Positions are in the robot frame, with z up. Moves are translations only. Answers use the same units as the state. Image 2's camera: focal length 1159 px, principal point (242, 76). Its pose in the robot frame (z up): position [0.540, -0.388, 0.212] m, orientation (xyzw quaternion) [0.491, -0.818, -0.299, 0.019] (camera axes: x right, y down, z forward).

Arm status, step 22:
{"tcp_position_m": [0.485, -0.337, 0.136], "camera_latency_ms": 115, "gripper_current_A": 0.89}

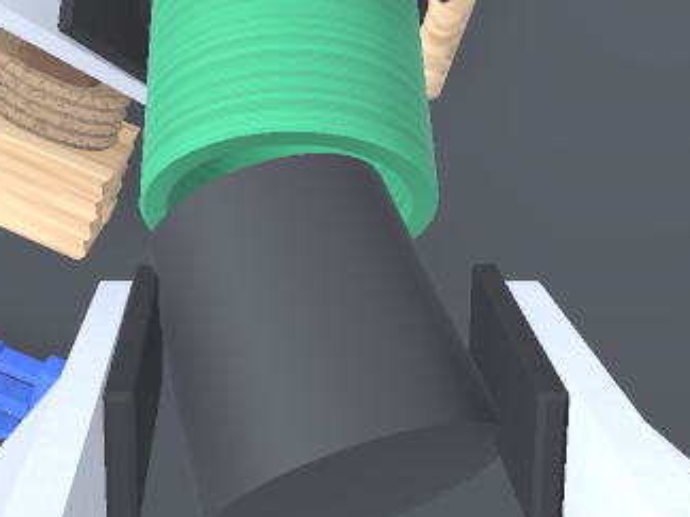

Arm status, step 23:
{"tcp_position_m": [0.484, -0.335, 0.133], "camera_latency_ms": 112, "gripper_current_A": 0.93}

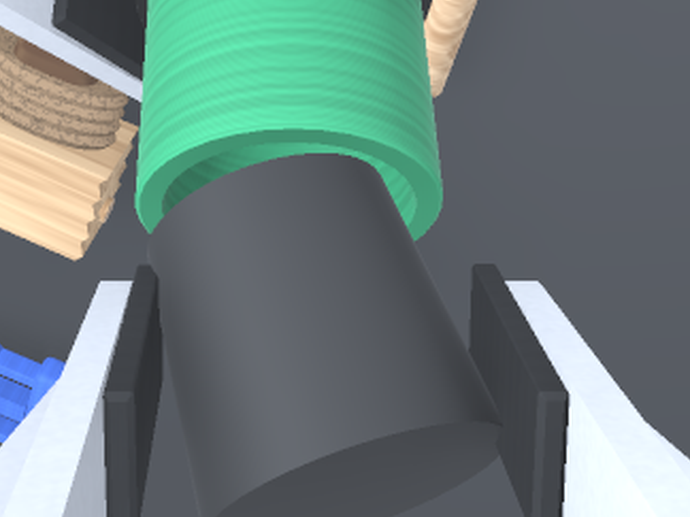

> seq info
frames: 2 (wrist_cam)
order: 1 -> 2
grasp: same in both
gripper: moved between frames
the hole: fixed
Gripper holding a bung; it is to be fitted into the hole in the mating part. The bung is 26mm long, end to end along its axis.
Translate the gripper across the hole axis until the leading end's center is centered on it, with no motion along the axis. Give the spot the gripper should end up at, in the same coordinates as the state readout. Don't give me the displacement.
[0.479, -0.334, 0.131]
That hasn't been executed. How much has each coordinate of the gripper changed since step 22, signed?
[-0.001, 0.002, -0.003]
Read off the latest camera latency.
112 ms
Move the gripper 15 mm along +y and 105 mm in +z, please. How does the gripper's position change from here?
[0.000, 0.015, 0.105]
